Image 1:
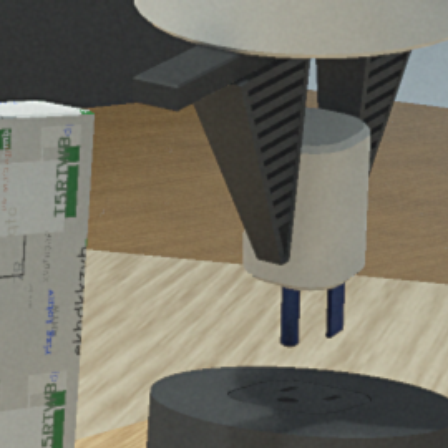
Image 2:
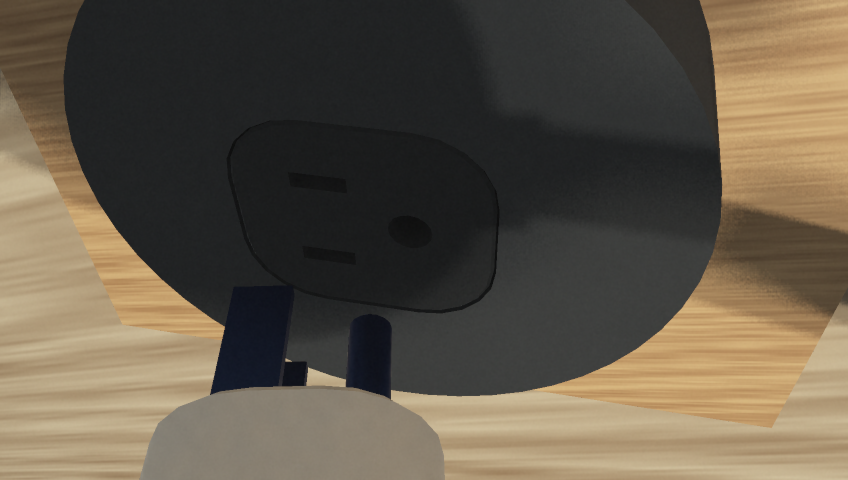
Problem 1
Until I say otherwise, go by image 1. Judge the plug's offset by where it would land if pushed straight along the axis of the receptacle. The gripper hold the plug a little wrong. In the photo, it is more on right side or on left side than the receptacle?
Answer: Left side

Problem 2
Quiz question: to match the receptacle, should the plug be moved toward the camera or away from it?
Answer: Toward it

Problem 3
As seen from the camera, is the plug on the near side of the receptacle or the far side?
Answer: far

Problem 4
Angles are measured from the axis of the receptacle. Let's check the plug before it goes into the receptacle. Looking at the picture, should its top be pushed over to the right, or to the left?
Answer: Right

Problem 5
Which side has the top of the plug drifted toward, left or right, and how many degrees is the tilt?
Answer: Left, 3°

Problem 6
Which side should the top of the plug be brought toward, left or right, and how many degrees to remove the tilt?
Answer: Right, 3°

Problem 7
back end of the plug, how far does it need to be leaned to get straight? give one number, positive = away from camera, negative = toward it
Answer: +13°

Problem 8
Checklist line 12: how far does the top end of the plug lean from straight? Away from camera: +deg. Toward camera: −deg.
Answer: -13°
